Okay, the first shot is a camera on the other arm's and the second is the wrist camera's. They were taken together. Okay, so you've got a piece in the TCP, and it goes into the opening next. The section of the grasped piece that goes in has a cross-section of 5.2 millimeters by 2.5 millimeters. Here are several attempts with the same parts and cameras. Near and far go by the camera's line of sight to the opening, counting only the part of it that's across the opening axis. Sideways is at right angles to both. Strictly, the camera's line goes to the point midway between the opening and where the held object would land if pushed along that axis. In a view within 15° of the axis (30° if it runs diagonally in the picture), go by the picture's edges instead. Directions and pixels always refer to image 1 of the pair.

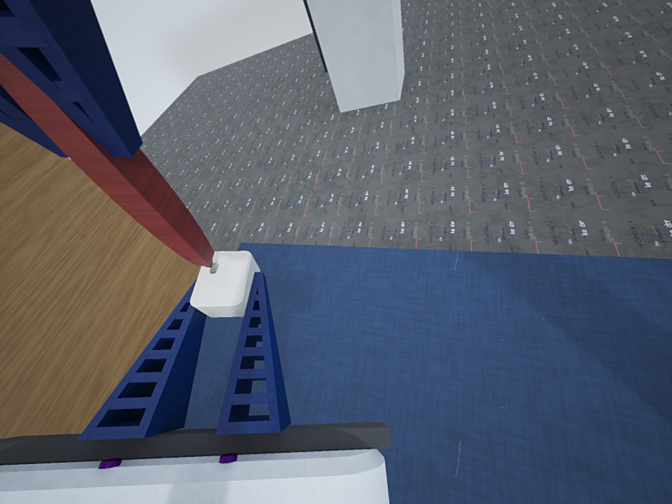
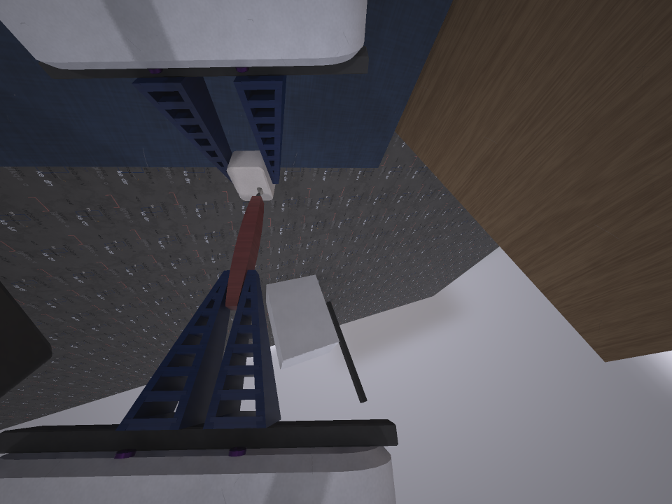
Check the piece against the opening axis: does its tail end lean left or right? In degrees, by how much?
0 degrees
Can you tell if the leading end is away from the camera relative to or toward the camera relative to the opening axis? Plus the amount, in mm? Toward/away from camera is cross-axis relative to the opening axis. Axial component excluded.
0.0 mm
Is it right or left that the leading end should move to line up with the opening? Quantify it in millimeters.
0.0 mm
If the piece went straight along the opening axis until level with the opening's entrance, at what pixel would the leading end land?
(214, 268)

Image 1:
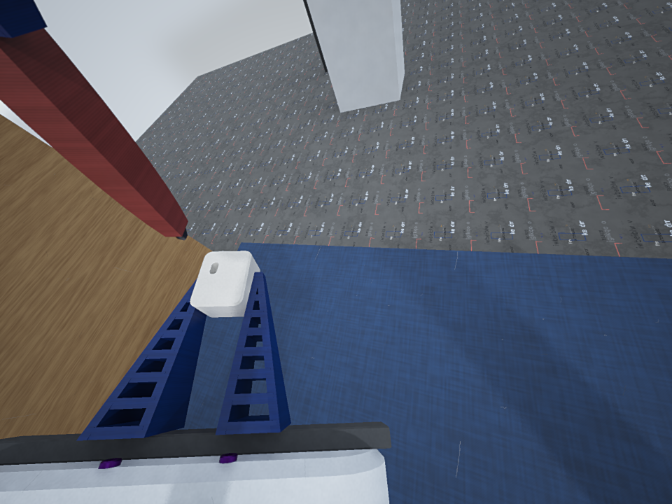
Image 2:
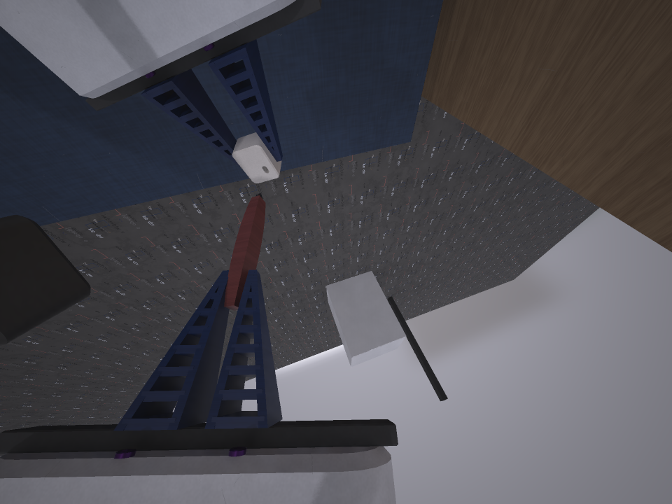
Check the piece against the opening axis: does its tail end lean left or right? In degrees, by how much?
0 degrees
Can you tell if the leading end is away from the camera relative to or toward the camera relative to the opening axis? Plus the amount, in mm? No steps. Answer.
toward, 0.1 mm
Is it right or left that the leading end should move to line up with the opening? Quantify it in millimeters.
right, 0.1 mm
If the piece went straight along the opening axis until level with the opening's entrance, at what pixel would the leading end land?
(213, 268)

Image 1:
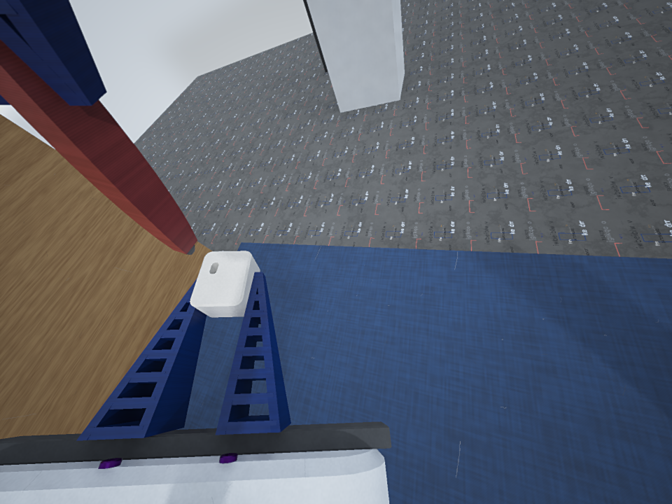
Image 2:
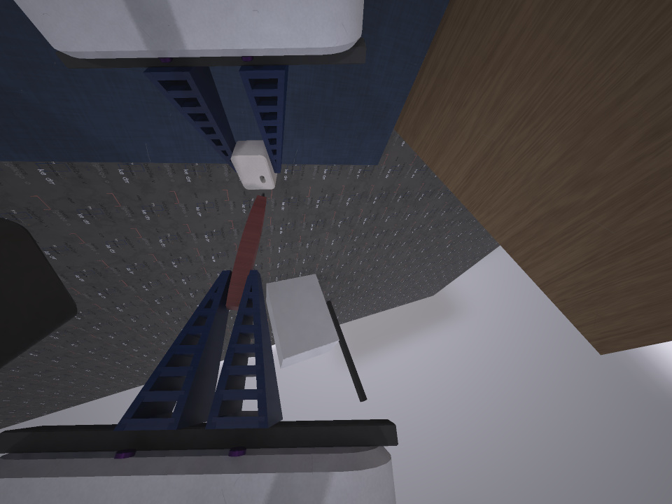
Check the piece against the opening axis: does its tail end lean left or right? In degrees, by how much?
right, 2 degrees
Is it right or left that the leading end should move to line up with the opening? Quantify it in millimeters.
right, 1.9 mm
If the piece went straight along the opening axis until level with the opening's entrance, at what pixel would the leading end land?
(208, 268)

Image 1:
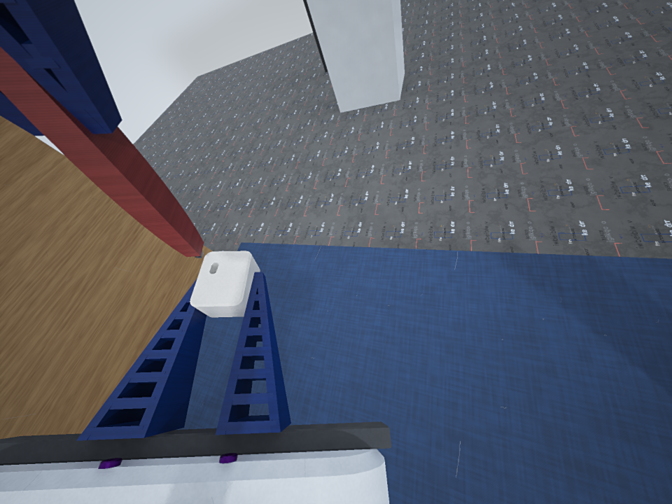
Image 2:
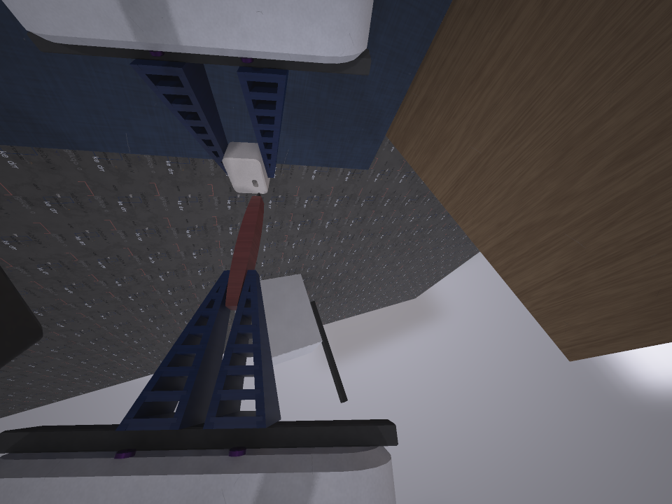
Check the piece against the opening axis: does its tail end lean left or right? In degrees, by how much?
0 degrees
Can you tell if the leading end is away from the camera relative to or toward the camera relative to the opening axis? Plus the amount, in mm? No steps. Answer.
away, 4.0 mm
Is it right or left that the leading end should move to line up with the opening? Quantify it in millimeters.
right, 0.4 mm
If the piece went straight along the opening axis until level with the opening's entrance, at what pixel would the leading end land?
(208, 263)

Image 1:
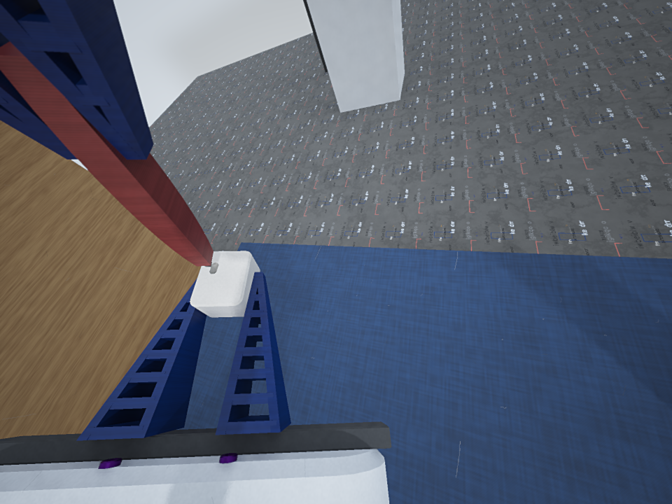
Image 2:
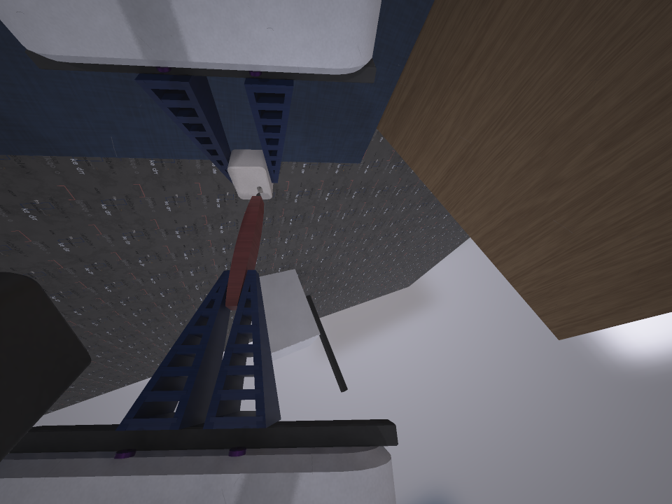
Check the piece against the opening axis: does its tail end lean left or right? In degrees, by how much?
right, 1 degree
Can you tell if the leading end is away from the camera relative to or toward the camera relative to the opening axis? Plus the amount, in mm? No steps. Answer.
toward, 0.1 mm
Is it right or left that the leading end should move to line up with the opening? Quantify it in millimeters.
right, 0.1 mm
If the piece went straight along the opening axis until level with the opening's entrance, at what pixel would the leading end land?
(213, 268)
